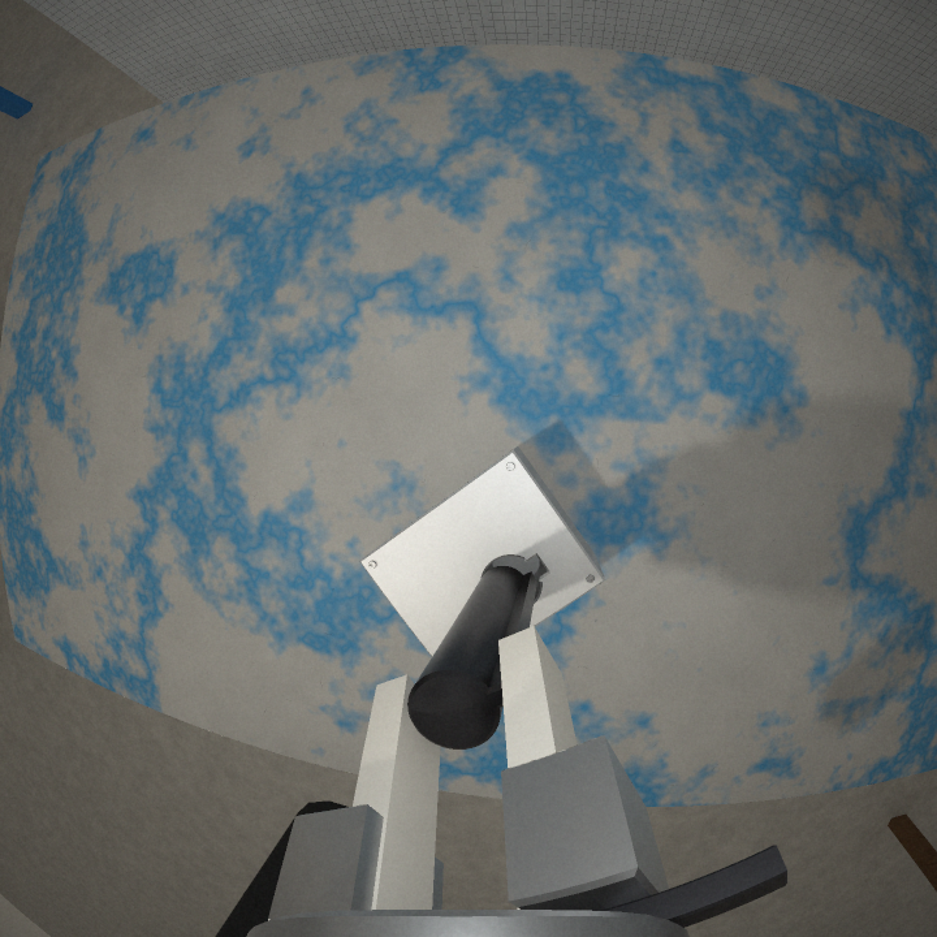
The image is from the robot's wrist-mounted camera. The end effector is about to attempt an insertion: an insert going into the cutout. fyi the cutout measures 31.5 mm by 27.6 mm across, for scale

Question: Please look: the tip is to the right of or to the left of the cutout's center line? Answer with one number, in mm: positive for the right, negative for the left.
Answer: -2.9
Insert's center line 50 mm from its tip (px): x=489, y=625
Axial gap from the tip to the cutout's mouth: 0.7 mm

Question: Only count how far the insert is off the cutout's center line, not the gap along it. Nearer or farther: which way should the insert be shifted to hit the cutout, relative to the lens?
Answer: Nearer

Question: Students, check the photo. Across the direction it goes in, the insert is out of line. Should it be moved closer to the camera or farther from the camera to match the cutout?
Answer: Closer
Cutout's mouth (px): x=511, y=584

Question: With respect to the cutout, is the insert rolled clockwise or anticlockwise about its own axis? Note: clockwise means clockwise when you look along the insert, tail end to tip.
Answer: Clockwise

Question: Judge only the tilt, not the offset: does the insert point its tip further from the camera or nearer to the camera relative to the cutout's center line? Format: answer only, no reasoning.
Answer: Further

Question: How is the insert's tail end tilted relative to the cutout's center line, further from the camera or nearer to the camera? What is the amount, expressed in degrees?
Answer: Nearer, 2°
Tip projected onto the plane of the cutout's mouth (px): x=503, y=589
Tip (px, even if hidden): x=503, y=589
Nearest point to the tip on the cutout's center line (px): x=511, y=585
